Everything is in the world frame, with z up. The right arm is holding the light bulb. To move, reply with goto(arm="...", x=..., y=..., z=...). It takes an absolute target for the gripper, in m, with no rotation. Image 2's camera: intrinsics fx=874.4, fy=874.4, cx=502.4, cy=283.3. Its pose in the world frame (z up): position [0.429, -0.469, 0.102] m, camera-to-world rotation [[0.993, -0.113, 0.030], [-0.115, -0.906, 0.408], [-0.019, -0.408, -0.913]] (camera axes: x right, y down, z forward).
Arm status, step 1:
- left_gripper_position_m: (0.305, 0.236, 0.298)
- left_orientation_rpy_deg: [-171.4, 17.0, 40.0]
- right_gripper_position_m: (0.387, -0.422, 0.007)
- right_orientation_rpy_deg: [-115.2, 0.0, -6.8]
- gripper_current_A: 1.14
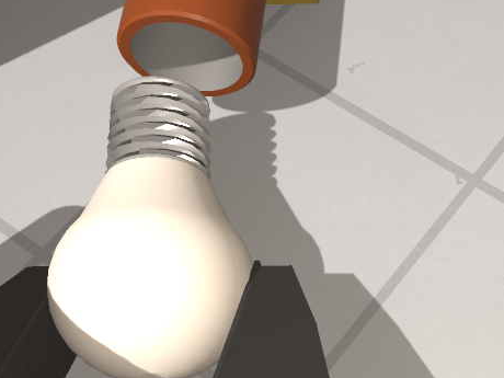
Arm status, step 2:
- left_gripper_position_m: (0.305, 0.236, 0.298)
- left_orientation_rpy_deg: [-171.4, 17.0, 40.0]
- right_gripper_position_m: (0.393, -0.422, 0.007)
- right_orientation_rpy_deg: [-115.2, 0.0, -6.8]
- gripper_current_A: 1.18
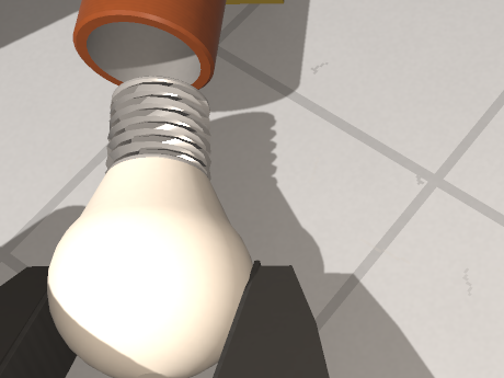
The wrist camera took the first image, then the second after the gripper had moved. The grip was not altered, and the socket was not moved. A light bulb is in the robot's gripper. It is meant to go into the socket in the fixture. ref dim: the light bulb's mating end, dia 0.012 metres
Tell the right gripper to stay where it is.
goto(arm="right", x=0.393, y=-0.422, z=0.007)
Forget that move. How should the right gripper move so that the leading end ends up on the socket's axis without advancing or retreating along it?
goto(arm="right", x=0.392, y=-0.422, z=0.011)
